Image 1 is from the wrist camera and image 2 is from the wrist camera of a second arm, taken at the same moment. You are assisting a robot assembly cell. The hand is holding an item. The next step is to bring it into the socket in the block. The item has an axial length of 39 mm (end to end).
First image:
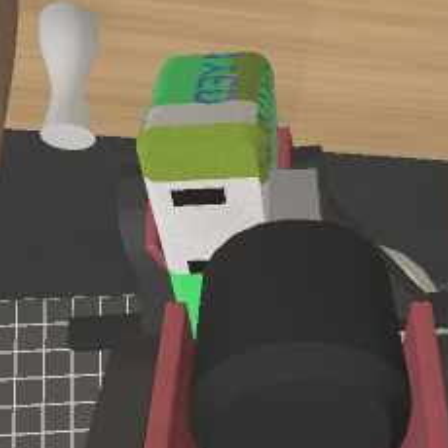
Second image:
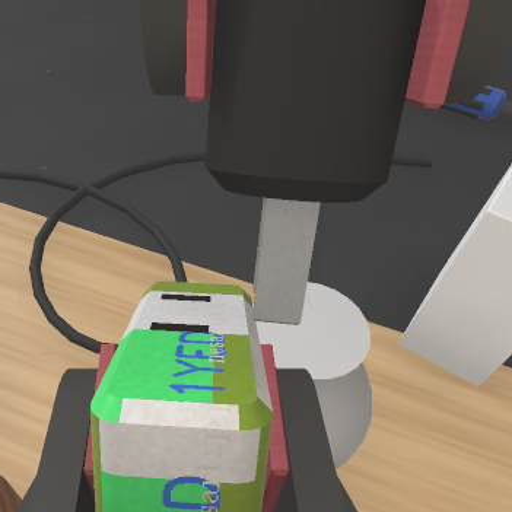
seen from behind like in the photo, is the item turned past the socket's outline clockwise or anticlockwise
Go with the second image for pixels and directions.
clockwise
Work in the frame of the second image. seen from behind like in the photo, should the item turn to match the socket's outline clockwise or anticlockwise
anticlockwise
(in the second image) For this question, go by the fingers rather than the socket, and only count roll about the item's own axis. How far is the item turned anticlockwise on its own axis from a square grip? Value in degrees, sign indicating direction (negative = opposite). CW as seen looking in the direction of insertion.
0
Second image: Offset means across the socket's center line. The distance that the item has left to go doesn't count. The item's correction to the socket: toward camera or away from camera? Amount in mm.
Toward camera, 3.8 mm.
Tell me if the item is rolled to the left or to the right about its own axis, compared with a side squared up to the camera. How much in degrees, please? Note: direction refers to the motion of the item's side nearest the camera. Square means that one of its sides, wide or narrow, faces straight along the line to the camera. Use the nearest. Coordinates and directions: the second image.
5° right
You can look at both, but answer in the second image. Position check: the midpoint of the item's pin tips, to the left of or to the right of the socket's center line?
Right
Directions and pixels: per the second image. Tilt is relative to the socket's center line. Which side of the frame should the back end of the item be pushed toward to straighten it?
Left
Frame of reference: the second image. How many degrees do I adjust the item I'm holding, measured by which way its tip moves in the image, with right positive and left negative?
2°
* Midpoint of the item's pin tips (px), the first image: [292, 211]
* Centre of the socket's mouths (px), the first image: [205, 233]
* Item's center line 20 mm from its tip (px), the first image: [296, 308]
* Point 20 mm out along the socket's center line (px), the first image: [190, 330]
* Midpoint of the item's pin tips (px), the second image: [274, 307]
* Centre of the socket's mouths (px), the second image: [183, 311]
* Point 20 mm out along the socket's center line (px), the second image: [187, 159]
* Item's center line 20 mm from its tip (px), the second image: [294, 160]
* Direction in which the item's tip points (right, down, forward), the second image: [-0.06, 0.91, 0.41]
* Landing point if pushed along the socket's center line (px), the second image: [273, 308]
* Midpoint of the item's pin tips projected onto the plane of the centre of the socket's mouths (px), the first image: [292, 210]
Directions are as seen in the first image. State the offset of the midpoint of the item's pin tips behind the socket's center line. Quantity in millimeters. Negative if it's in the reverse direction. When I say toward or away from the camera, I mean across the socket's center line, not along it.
-5.7
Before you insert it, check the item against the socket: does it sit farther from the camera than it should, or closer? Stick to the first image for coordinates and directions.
Closer
